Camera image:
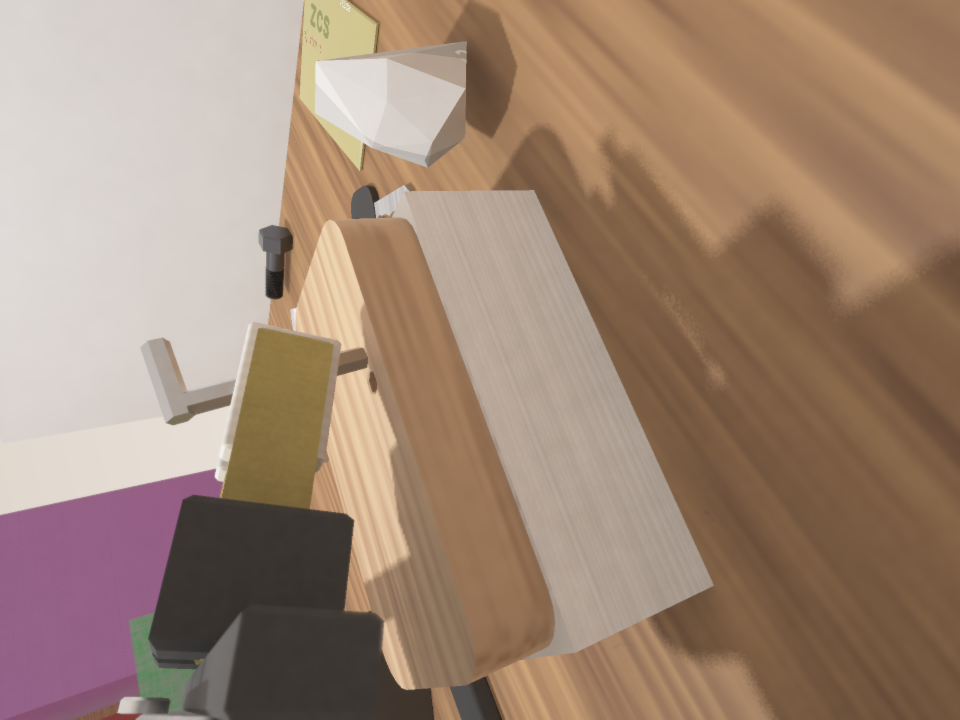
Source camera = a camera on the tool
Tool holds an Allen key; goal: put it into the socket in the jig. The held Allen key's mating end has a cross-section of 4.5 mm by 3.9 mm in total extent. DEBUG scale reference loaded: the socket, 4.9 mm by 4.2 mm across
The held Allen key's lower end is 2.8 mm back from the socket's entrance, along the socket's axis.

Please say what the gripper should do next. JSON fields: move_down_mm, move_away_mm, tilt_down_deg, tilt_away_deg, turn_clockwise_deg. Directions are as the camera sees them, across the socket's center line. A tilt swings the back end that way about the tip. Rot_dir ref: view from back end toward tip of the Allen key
{"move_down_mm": 5.0, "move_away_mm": 5.3, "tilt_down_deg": -6, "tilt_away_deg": 2, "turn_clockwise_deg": 0}
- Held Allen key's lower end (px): (363, 357)
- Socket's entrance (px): (372, 382)
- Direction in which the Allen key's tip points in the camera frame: [0.81, -0.24, 0.53]
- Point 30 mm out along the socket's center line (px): (207, 410)
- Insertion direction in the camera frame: [0.85, -0.14, 0.50]
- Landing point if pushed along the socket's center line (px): (377, 355)
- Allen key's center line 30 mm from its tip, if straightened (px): (188, 383)
